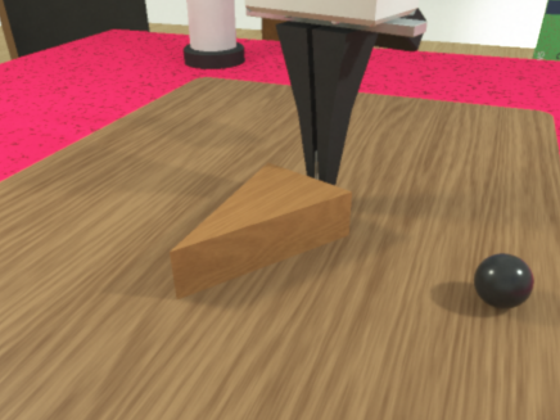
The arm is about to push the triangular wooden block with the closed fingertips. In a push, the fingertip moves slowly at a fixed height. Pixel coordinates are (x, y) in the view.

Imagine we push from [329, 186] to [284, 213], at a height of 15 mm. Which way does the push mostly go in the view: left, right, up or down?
left

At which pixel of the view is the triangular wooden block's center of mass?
[269, 220]

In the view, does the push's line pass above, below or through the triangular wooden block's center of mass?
Through it

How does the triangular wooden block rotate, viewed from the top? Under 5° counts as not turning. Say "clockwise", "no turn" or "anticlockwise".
no turn
